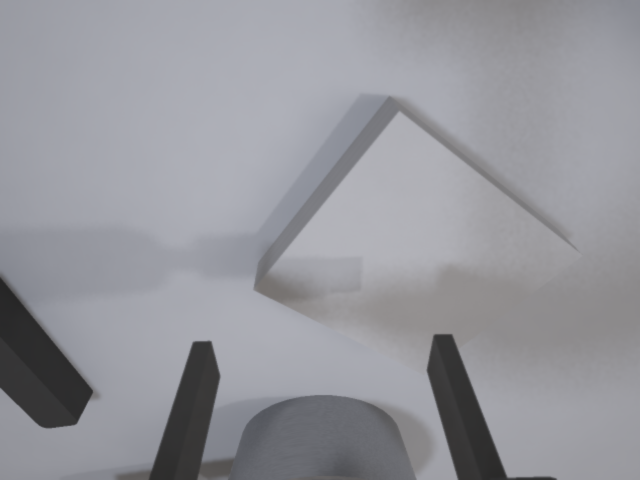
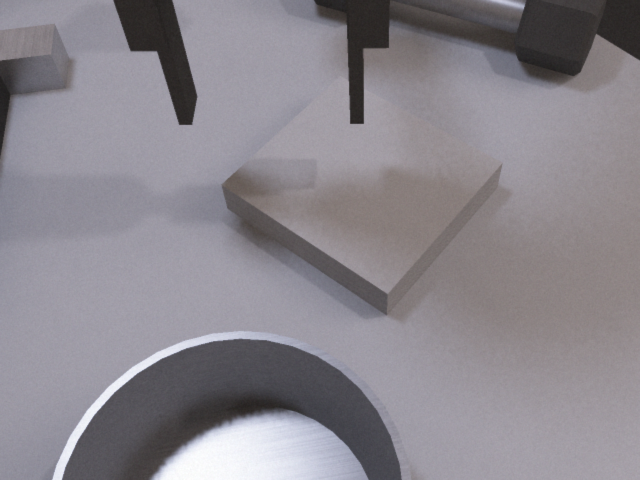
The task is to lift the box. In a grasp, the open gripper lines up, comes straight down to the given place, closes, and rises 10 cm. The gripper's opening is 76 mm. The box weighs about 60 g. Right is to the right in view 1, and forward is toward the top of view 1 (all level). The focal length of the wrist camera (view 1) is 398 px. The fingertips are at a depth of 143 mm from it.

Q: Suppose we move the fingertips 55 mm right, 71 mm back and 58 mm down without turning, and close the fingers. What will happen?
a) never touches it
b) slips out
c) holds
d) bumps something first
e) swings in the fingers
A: b
